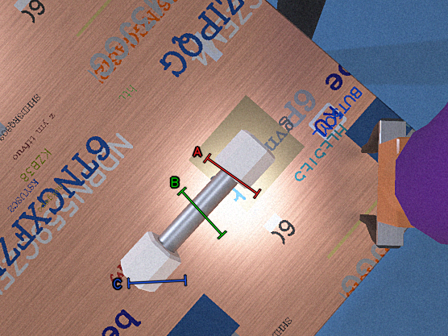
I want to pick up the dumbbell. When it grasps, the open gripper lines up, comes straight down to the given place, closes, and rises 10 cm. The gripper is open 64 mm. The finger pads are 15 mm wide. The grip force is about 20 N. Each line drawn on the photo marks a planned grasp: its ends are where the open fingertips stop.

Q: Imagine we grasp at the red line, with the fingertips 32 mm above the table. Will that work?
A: No.
